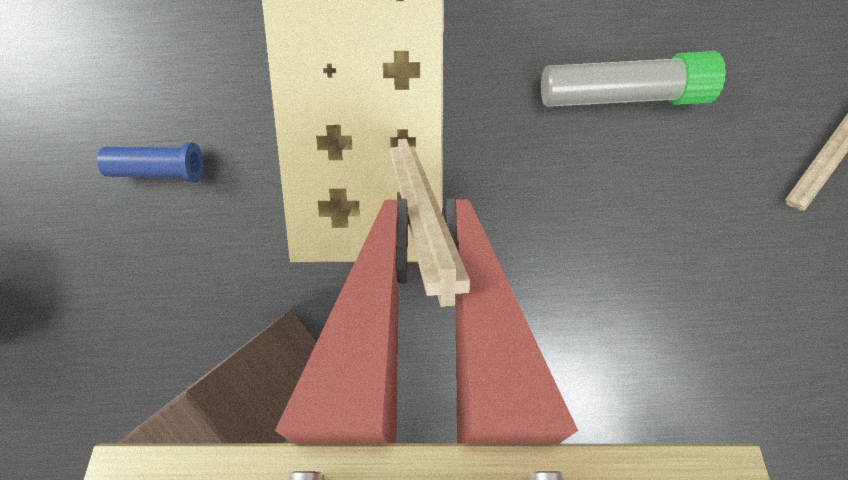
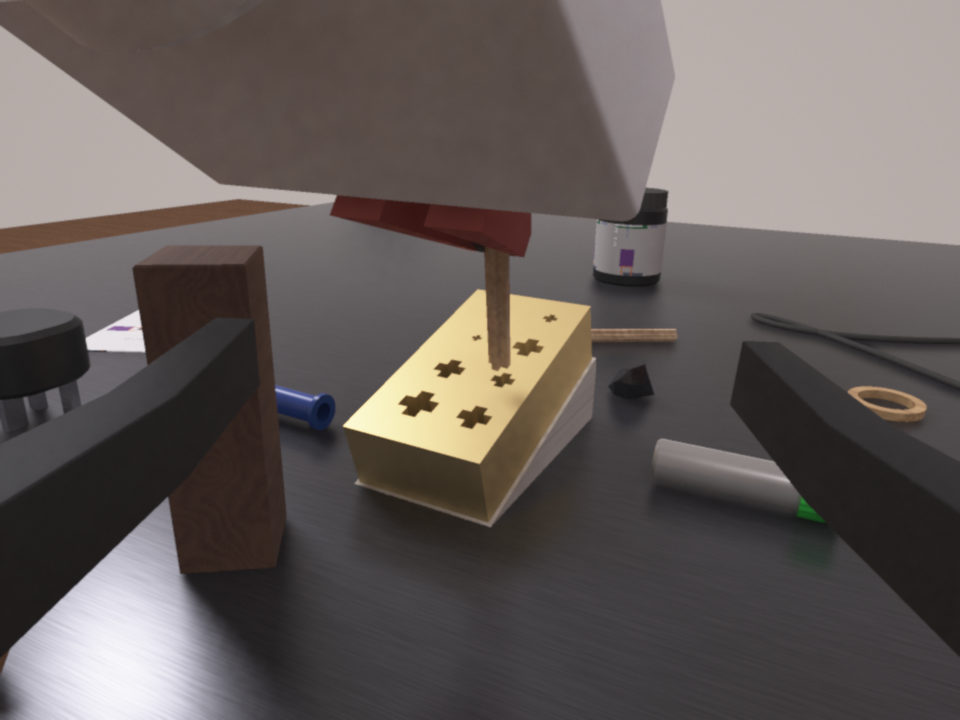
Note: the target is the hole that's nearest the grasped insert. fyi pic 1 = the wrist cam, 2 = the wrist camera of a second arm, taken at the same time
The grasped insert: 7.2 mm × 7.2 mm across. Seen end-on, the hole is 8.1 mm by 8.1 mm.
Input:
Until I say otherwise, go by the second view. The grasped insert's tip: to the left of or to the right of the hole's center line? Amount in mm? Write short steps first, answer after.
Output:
Tip at (499, 363), hole at (502, 379)
Gap along the axis ≈ 7.7 mm
Pushed straight in, it lands at (501, 381)
Its miss has a component of 1.4 px left
Scale that way ≈ 2.86 px/mm
Offset = 1.4 / 2.86 = 0.5 mm
Final answer: left, 0.5 mm
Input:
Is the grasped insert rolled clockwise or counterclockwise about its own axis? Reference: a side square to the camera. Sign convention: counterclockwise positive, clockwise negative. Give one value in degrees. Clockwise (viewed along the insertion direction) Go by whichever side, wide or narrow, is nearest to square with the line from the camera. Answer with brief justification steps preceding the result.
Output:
Across its tip, its midline runs from (490, 360) to (508, 366)
Square to the camera, that would run from (489, 364) to (509, 363)
So it's rolled about 27° clockwise
Final answer: -27
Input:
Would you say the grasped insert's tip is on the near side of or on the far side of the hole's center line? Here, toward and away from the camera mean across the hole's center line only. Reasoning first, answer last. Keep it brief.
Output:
Tip at (499, 363), hole at (502, 379)
Gap along the axis ≈ 7.7 mm
Pushed straight in, it lands at (501, 381)
Its miss has a component of 1.9 px to the near side
Scale that way ≈ 1.68 px/mm
Offset = 1.9 / 1.68 = 1.1 mm
Final answer: near side
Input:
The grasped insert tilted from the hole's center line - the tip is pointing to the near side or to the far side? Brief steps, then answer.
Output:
Tip at (499, 363)
30 mm back along its center line: (497, 294)
If it were straight, that would be at (490, 286)
The difference has a component of 7.5 px to the near side
At about 1.51 px/mm, that's 7.5 / 1.51 = 5.0 mm
Its rear end leans asin(5.0 / 30) = 10° that way, so its tip points to the far side
Final answer: far side
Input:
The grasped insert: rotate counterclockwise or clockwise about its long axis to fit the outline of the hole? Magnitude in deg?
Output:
0°
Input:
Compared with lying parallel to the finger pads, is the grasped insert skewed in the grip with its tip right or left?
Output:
left
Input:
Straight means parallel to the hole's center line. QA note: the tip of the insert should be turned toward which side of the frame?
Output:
Right
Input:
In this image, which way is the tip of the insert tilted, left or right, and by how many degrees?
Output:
Left, 4 degrees
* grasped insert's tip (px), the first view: (402, 150)
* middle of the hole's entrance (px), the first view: (403, 142)
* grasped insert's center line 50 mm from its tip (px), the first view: (425, 219)
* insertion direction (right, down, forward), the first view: [0.00, -0.34, 0.94]
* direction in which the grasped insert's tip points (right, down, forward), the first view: [-0.14, -0.44, 0.89]
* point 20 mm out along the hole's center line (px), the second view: (497, 331)
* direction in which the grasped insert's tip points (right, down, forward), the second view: [0.03, 0.72, 0.69]
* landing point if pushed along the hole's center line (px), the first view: (403, 146)
